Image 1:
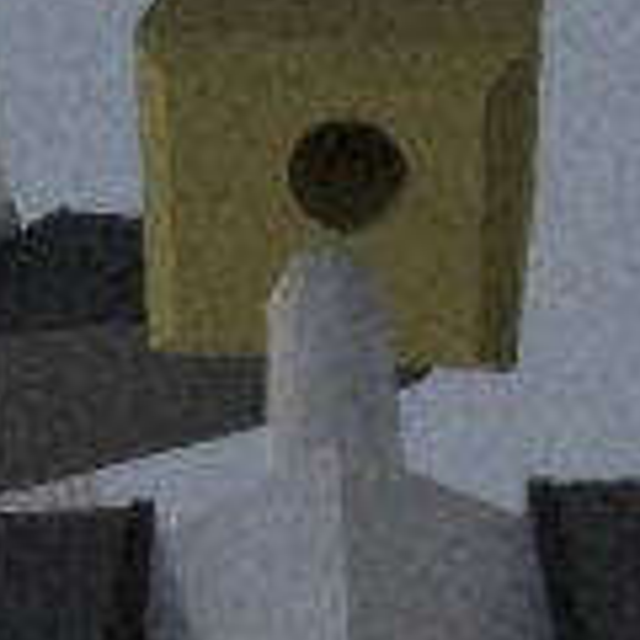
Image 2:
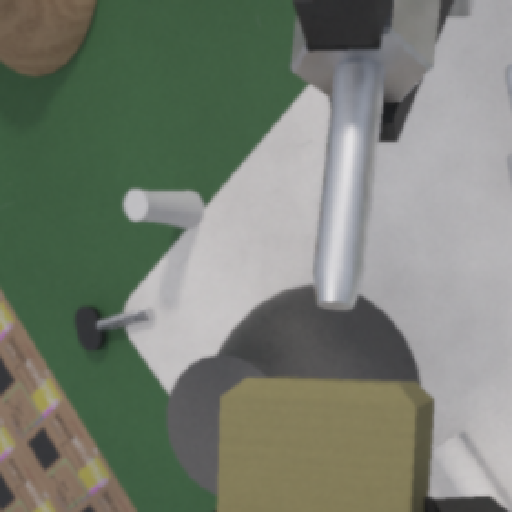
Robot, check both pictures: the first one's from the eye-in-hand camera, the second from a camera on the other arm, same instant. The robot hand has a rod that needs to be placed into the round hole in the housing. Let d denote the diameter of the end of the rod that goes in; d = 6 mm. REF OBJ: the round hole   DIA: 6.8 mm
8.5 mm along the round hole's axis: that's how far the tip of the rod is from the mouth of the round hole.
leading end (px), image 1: [326, 275]
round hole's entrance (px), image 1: [347, 176]
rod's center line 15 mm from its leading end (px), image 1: [336, 434]
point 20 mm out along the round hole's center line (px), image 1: [293, 354]
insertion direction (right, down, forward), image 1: [0.16, -0.45, 0.88]
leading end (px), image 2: [335, 305]
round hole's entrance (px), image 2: [317, 379]
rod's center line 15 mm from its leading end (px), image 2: [348, 178]
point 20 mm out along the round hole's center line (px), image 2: [324, 203]
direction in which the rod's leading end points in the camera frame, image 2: [-0.11, 0.99, -0.05]
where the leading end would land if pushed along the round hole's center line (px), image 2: [331, 379]
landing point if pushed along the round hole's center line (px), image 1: [347, 205]
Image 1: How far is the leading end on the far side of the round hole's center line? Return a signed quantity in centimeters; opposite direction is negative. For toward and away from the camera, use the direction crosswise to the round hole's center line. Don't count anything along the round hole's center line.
0.17
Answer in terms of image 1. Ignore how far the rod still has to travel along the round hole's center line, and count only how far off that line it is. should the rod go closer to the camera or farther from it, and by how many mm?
closer to the camera, 1.7 mm
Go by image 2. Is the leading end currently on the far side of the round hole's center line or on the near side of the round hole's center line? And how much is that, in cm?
0.04 cm to the near side
